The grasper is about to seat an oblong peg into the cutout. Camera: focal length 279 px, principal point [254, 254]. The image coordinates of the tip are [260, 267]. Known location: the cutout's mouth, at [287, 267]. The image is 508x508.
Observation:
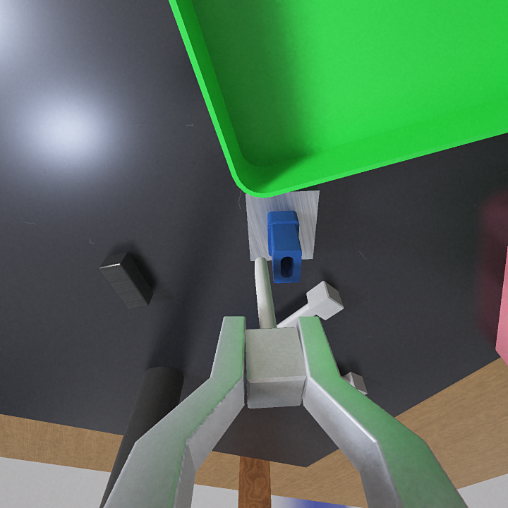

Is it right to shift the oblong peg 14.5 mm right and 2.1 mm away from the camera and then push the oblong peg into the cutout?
No. Tilt the oblong peg's back end 4° left, pivoting on its tip. Roll it 3° counterclockwise, as seen from its back end. Then make that move, and push it straight in.
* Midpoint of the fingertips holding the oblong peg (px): [270, 331]
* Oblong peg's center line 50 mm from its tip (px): [270, 345]
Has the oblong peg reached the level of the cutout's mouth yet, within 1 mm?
Yes
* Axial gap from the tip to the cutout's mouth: 0.3 mm
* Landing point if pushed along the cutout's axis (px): [260, 266]
